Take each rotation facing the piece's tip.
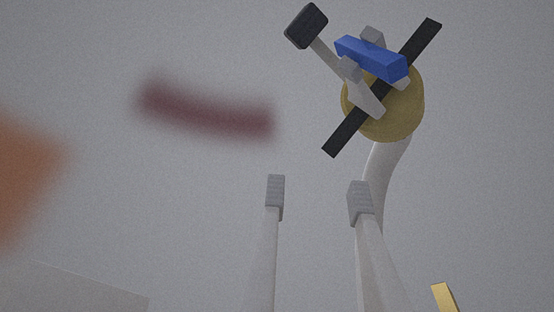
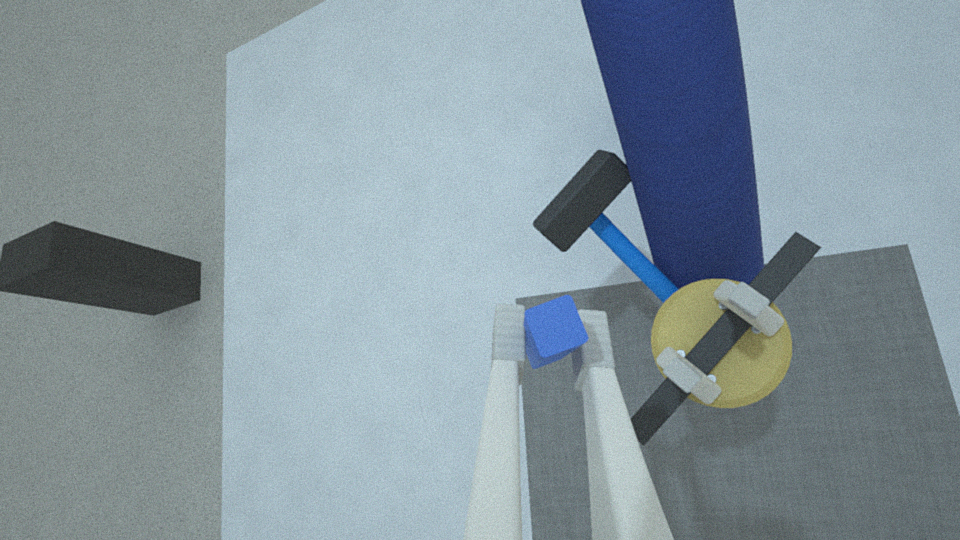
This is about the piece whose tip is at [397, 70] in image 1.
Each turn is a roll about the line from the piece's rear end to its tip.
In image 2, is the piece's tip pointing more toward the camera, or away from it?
away

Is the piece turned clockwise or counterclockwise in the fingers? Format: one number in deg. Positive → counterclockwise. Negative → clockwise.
-24

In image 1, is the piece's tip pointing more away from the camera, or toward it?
toward
